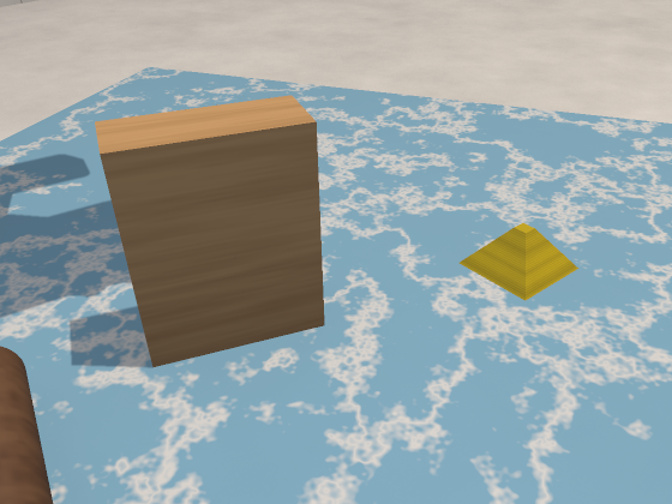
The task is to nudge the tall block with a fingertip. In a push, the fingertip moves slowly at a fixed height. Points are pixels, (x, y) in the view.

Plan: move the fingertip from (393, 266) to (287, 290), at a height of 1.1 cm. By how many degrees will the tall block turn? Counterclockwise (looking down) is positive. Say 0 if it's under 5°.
0

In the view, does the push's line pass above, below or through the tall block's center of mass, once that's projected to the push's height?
Through it
